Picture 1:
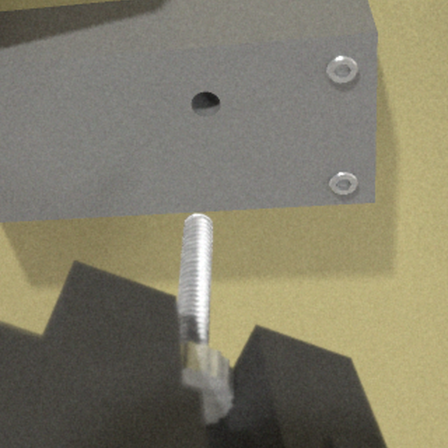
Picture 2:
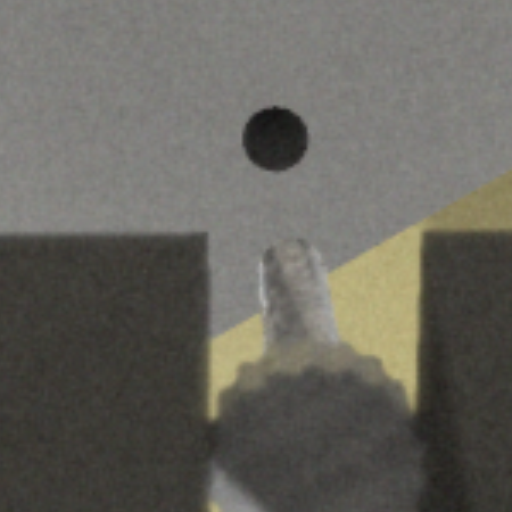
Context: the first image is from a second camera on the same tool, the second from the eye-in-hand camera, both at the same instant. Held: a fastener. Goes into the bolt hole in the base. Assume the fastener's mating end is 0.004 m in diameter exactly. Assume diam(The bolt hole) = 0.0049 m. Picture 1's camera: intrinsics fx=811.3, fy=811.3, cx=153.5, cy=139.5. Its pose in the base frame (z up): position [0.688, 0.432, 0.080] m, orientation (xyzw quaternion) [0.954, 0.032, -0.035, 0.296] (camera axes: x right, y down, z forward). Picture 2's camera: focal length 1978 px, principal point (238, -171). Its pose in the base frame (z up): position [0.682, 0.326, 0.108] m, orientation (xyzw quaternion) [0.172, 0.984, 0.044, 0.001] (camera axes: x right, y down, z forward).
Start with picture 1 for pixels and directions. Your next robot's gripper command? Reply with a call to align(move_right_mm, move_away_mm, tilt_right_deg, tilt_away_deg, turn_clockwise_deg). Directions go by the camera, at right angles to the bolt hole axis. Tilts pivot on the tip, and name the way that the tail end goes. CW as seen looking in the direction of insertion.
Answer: align(-0.1, 0.1, 0, 0, 0)
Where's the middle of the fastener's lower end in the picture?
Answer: (198, 223)
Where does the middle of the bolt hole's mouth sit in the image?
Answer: (205, 104)
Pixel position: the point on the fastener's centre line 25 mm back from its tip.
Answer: (189, 372)
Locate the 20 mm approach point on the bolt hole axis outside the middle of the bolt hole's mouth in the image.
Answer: (201, 177)
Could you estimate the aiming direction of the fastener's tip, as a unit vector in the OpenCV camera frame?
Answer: [0.08, -0.56, 0.82]
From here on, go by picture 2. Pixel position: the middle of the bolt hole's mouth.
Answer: (275, 139)
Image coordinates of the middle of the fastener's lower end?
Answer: (292, 269)
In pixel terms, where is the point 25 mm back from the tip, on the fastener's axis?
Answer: (313, 441)
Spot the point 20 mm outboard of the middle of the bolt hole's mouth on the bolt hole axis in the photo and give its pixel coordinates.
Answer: (285, 216)
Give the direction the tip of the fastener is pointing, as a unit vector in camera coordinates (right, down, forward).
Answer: [-0.01, -0.09, 1.00]
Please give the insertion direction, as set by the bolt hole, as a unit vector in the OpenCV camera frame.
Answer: [-0.01, -0.09, 1.00]
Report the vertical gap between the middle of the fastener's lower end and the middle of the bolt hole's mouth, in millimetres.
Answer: 30.6 mm
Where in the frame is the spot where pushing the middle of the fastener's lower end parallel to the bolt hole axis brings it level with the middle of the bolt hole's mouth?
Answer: (275, 140)
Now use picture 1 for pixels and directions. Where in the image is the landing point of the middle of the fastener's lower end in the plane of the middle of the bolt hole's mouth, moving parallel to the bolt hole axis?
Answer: (206, 103)
